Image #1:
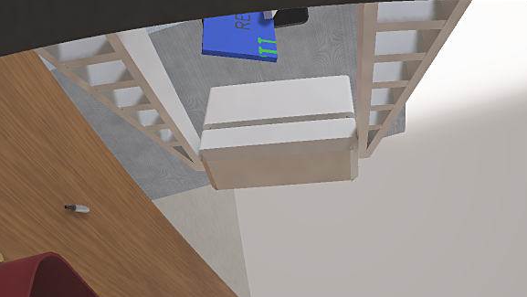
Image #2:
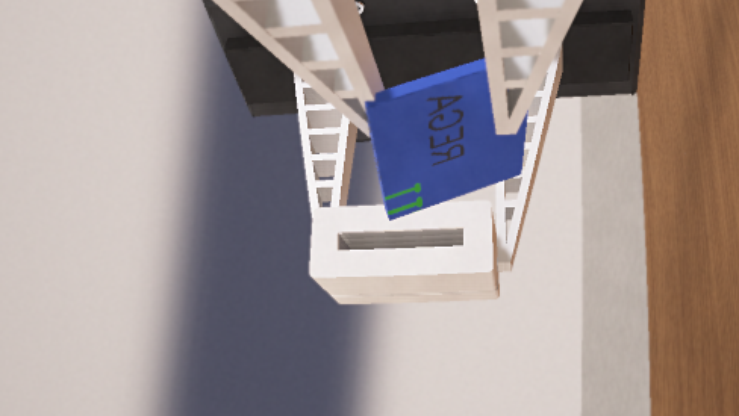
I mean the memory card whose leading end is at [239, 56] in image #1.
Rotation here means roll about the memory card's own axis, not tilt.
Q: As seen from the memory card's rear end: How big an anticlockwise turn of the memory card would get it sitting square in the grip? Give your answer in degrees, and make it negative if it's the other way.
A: -22
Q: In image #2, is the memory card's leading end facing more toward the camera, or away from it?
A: away
